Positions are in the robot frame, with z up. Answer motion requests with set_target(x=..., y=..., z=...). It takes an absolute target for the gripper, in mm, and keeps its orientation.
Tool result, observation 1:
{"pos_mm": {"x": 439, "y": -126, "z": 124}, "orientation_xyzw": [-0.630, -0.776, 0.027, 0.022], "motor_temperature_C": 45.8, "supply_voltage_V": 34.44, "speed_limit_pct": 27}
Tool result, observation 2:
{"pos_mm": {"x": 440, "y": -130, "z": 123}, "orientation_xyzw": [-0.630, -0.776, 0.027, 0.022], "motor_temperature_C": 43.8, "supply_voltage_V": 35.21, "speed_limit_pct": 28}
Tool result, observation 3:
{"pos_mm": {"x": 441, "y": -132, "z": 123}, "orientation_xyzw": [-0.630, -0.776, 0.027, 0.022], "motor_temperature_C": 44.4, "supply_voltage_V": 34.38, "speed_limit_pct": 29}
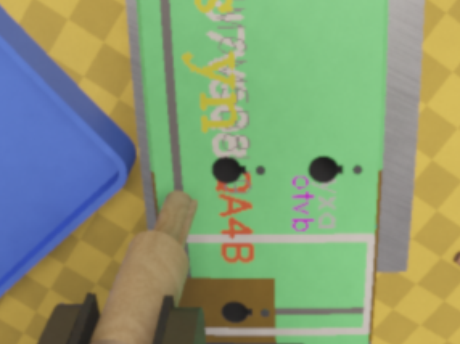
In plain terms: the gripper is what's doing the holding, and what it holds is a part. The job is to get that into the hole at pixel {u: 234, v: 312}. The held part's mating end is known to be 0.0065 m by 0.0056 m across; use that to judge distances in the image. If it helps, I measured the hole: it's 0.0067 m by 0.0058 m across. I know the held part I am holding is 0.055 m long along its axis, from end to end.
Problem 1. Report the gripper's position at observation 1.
{"x": 439, "y": -126, "z": 124}
